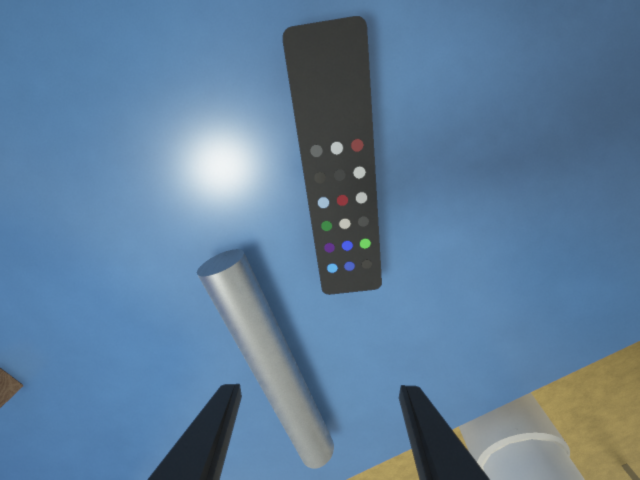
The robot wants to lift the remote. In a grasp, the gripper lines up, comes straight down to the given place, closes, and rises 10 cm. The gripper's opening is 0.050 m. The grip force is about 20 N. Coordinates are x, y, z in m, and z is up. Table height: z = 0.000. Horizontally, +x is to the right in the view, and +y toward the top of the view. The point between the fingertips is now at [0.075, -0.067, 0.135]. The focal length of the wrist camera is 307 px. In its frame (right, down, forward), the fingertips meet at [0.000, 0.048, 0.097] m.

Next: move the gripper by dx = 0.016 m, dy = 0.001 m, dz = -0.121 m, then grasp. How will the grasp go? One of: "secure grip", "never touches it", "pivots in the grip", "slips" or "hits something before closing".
secure grip

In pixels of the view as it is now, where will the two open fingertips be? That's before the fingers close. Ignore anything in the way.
[307, 232] and [381, 233]

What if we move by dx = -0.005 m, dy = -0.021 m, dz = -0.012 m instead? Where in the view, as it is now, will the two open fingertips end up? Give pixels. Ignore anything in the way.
[242, 401] and [373, 402]

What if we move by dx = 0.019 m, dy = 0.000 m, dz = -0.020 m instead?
[303, 342] and [436, 343]
